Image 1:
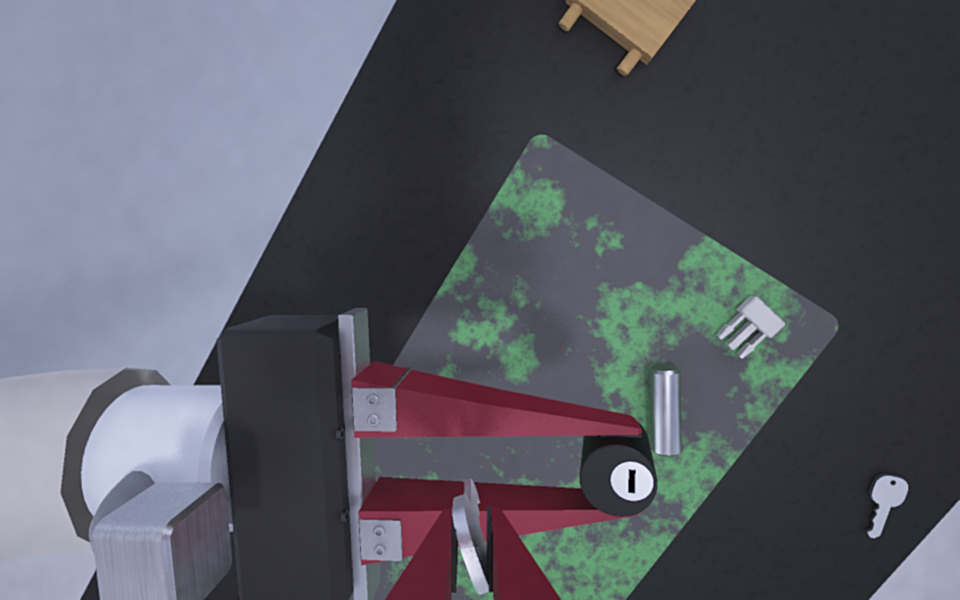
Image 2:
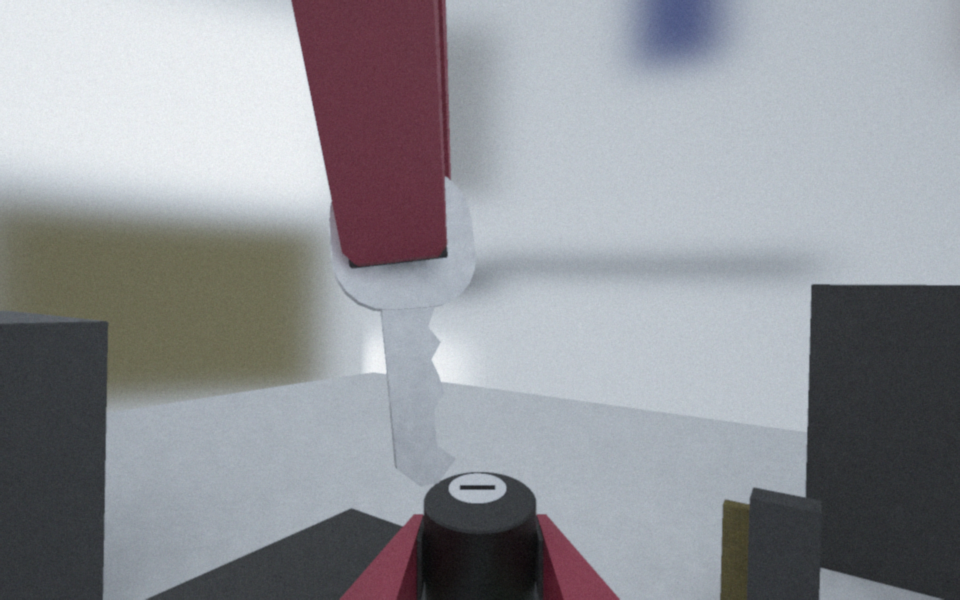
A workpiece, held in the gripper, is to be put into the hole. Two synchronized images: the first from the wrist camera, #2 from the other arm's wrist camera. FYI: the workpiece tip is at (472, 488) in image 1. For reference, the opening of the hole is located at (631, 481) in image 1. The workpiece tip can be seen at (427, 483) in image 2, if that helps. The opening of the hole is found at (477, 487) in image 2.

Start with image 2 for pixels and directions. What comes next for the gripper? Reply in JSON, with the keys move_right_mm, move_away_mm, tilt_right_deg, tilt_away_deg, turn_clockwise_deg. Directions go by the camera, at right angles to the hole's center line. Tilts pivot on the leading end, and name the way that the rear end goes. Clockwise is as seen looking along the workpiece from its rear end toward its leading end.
{"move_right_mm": 9.4, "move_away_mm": 52.8, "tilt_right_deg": 6, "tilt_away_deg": -15, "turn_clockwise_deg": 19}
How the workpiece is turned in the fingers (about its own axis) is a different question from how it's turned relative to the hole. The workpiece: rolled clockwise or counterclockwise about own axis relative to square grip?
Counterclockwise
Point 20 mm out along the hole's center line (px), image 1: (634, 509)
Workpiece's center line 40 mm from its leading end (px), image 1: (472, 547)
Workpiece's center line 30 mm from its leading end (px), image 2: (408, 284)
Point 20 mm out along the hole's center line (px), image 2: (477, 414)
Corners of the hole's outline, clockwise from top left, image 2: (459, 485), (495, 485), (495, 490), (459, 490)
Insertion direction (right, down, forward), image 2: [0.00, 0.99, 0.15]
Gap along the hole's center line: 30.0 mm
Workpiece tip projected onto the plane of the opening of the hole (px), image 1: (491, 451)
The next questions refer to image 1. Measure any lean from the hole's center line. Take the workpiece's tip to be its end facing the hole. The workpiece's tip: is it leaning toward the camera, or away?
away
